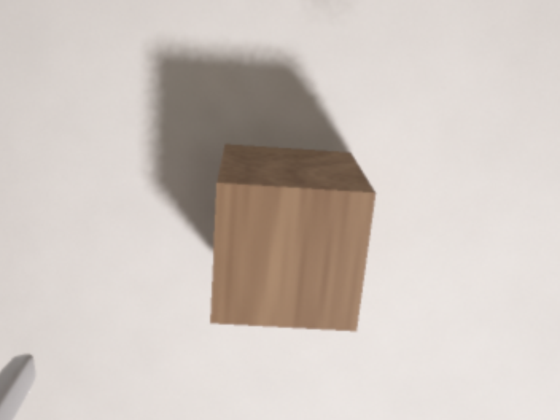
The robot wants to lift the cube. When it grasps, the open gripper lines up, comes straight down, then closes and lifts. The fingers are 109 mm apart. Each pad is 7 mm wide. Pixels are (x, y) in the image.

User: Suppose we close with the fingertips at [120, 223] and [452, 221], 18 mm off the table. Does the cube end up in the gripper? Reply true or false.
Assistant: true
